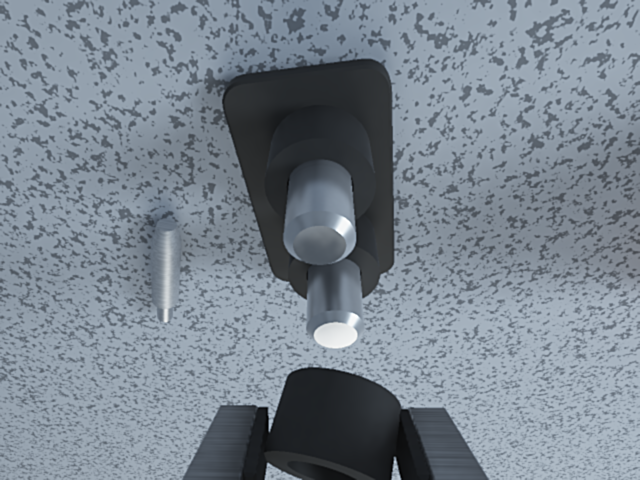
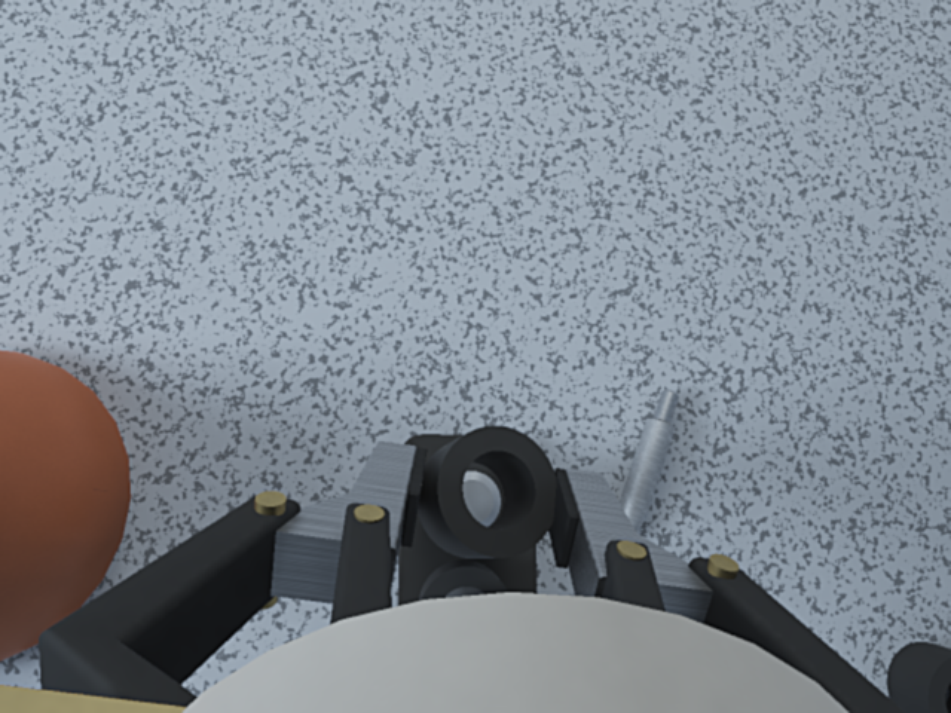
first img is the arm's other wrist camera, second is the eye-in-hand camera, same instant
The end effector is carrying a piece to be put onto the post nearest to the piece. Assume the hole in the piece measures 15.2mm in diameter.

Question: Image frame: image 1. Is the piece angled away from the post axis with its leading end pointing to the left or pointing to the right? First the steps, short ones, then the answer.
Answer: Leading end at [342, 393]
10 mm back along its center line: [331, 441]
If it were straight, that would be at [344, 441]
The difference has a component of 12.6 px to the left
At about 4.98 px/mm, that's 12.6 / 4.98 = 2.5 mm
Its tail end leans asin(2.5 / 10) = 14° that way, so its leading end points to the right
Answer: Right
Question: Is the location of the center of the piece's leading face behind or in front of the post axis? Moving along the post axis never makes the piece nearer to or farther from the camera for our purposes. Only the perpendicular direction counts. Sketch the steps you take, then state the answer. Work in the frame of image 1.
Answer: Leading end at [342, 393], post at [335, 335]
Gap along the axis ≈ 14.3 mm
Pushed straight on, it lands at [340, 338]
Its miss has a component of 2.6 px away from the viewer
Scale that way ≈ 2.43 px/mm
Offset = 2.6 / 2.43 = 1.1 mm
Answer: Behind
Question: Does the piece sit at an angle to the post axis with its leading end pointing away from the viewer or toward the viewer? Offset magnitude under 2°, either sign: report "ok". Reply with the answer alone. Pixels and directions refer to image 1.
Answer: Toward
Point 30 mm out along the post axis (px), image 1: [339, 470]
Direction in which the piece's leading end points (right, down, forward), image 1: [0.25, -0.75, 0.61]
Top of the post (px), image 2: [472, 501]
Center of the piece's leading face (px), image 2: [471, 497]
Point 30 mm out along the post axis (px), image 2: [484, 504]
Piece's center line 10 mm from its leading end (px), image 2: [488, 492]
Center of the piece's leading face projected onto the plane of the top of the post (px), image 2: [467, 496]
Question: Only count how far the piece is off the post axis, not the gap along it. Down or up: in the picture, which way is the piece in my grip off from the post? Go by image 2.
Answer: up
